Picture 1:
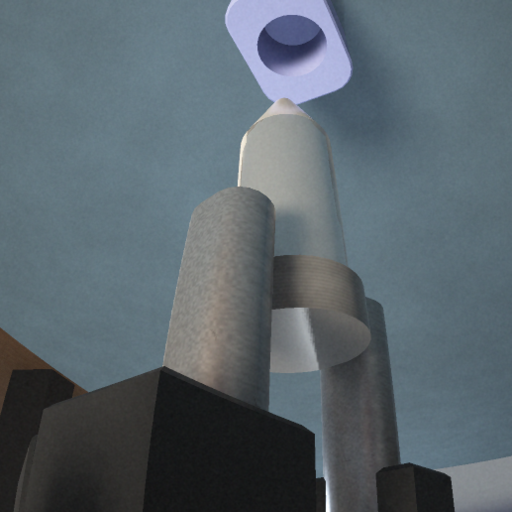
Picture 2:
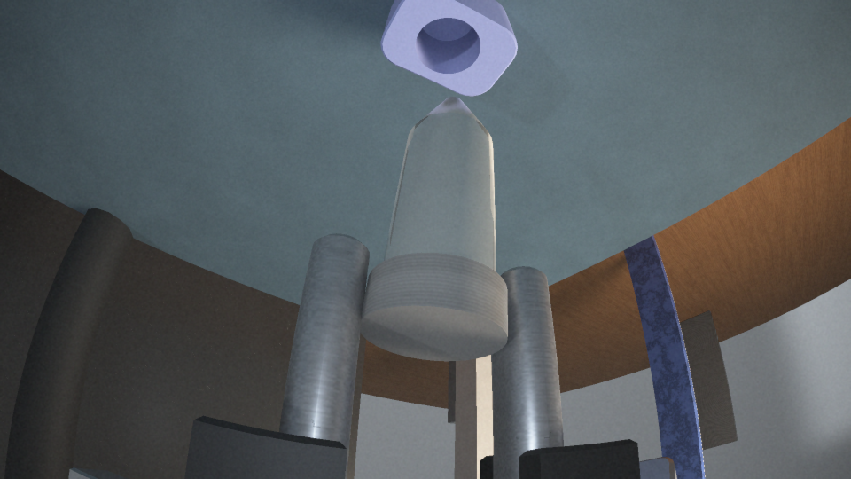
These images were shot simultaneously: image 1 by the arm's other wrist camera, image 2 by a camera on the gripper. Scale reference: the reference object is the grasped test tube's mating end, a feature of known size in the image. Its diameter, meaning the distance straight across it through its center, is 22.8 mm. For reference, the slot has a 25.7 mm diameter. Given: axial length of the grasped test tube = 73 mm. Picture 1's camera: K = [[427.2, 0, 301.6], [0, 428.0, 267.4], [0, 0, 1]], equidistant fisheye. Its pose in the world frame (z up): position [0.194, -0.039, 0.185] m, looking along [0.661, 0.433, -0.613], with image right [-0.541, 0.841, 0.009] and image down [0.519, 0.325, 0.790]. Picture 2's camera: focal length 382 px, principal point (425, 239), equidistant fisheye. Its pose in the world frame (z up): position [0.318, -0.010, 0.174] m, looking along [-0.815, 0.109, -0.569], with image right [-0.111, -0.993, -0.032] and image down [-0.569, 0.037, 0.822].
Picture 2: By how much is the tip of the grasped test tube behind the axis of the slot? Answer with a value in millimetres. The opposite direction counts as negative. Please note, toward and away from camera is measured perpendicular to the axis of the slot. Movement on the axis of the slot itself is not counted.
-2

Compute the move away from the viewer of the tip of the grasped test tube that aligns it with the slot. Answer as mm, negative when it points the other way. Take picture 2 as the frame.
2

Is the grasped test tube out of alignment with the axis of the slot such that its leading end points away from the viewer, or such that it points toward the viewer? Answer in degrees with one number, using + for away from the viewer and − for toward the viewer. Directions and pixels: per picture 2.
1

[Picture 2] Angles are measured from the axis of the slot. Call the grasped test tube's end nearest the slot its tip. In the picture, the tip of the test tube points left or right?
right

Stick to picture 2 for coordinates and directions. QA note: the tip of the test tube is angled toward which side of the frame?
Right
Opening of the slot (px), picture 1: (292, 46)
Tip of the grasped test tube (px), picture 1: (284, 106)
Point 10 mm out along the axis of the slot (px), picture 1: (291, 57)
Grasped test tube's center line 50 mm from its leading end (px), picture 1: (289, 242)
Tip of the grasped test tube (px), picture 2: (453, 104)
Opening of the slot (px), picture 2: (448, 46)
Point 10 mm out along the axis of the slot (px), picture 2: (448, 58)
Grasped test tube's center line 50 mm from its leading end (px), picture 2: (442, 237)
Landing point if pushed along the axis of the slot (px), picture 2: (450, 42)
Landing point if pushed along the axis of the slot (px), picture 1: (286, 48)
